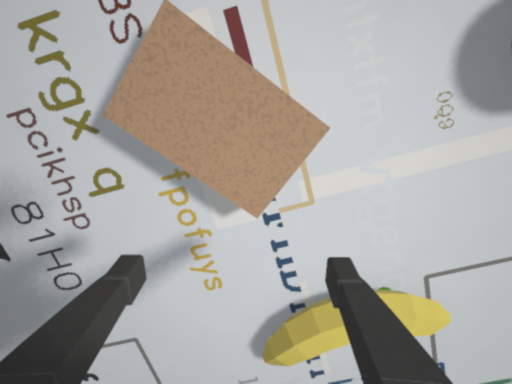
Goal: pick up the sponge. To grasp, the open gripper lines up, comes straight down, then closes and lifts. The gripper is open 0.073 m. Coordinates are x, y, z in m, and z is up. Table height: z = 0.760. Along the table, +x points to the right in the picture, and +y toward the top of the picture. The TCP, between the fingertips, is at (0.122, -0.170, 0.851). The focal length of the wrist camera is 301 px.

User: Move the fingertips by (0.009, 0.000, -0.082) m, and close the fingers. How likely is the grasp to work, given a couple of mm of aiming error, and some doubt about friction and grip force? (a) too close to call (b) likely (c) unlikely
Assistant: c
